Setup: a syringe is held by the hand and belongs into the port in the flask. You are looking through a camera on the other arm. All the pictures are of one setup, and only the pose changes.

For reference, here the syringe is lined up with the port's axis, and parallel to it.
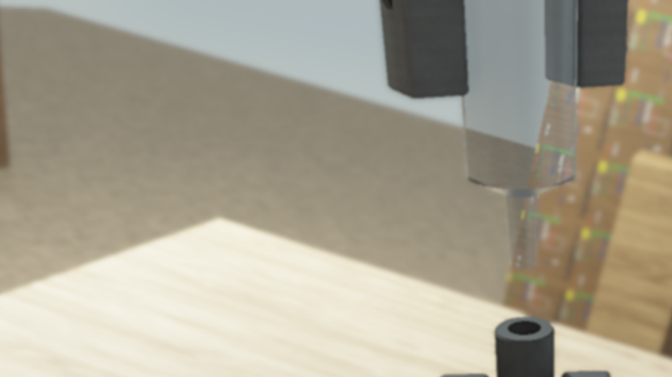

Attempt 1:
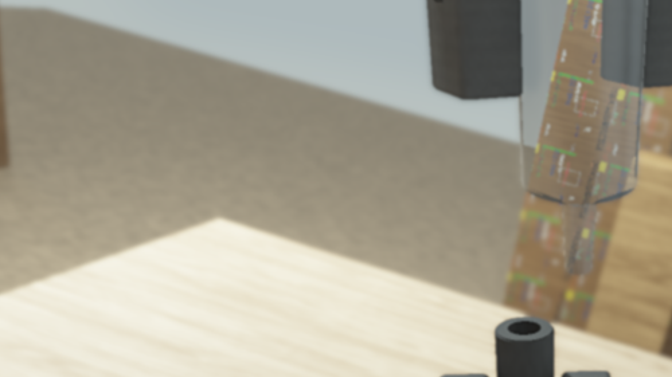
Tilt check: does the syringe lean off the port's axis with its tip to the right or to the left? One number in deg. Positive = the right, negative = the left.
+1
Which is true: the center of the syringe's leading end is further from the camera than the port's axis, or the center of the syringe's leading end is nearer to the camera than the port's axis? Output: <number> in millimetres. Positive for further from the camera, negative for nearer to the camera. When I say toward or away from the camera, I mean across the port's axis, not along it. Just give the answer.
-4.6
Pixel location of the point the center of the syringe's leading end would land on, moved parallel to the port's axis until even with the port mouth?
[577, 339]

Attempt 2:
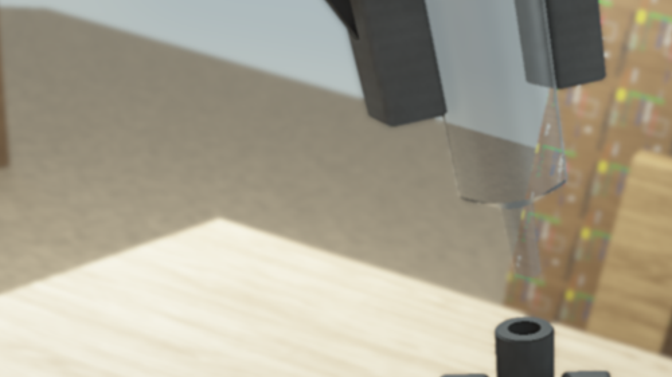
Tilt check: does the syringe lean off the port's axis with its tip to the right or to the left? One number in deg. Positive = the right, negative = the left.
+8
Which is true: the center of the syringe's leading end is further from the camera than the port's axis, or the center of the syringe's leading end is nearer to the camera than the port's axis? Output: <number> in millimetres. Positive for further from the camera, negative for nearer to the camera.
-1.6
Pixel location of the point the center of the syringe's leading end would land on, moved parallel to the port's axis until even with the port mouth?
[528, 331]

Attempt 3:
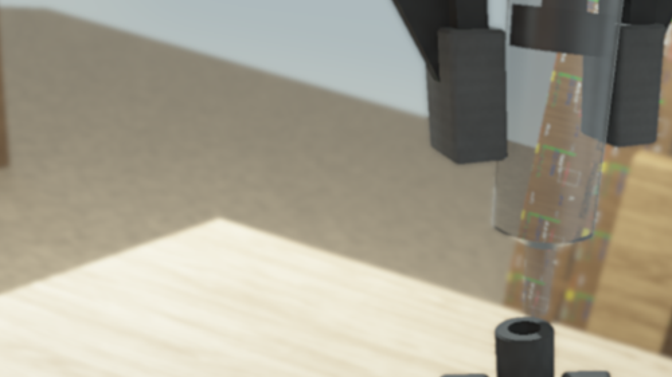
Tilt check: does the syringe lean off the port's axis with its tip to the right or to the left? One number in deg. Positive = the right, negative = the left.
-6
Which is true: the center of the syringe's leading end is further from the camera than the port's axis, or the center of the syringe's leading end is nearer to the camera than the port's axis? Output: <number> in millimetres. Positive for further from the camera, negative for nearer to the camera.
+2.6
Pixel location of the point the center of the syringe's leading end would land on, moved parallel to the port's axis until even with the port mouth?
[535, 321]

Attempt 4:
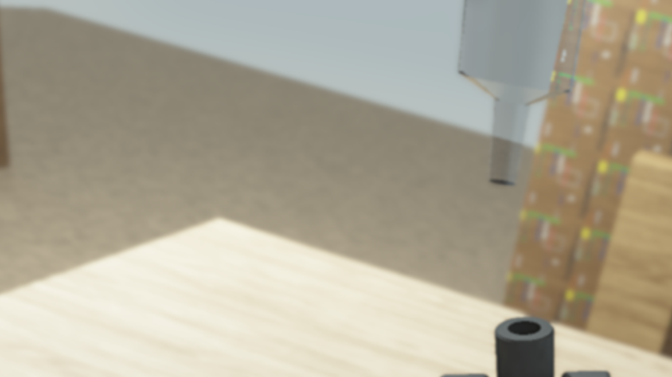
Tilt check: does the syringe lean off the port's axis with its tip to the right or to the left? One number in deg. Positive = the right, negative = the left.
-9
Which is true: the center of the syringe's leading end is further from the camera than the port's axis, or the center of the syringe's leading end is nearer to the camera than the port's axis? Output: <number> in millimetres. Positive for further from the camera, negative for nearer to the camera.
-1.3
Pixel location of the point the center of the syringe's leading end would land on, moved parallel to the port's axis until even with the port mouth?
[506, 331]

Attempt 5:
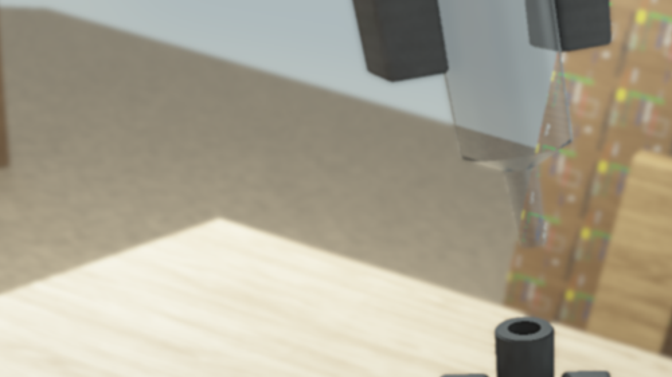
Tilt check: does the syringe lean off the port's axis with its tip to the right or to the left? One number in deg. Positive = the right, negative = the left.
+8
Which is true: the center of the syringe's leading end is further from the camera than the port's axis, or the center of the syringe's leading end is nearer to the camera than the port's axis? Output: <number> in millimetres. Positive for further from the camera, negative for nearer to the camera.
-3.8
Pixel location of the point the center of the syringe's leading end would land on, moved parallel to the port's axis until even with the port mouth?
[534, 336]

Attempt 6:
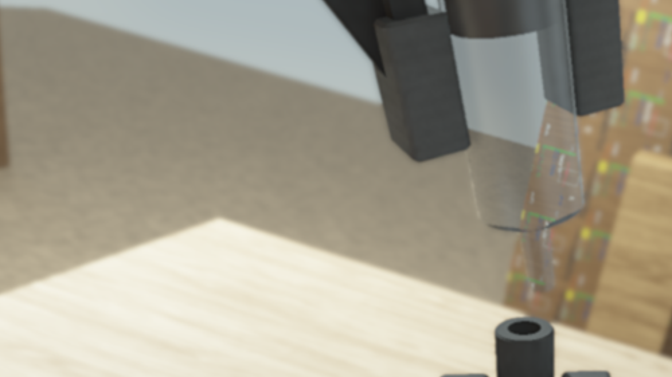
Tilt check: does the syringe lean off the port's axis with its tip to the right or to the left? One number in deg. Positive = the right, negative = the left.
+7
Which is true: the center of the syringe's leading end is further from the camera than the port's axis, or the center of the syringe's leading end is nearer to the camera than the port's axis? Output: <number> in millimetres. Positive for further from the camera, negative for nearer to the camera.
+2.5
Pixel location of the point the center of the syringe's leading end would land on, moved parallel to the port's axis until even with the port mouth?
[542, 321]

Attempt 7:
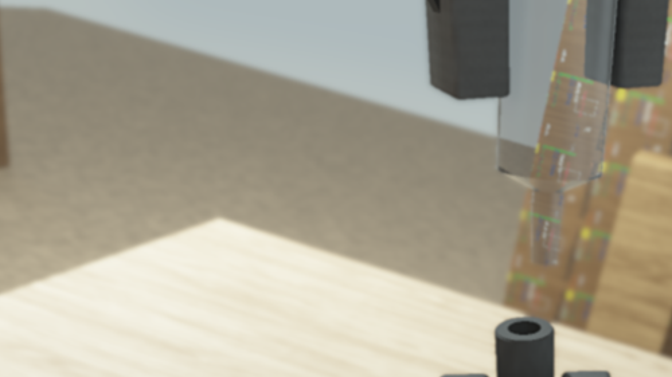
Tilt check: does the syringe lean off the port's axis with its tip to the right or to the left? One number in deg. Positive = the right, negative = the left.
-4
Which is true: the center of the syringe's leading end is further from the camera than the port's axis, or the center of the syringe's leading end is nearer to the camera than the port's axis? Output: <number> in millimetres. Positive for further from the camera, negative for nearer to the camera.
+1.9
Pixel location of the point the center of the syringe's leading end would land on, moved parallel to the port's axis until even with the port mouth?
[544, 323]
